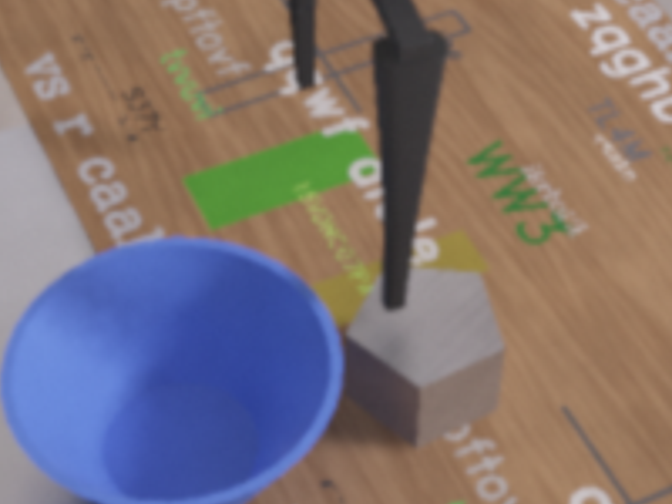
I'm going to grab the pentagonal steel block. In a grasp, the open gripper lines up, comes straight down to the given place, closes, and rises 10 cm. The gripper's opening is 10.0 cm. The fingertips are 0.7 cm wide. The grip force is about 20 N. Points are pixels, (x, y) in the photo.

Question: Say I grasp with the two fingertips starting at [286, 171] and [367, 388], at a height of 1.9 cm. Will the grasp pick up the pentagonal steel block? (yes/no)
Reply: no
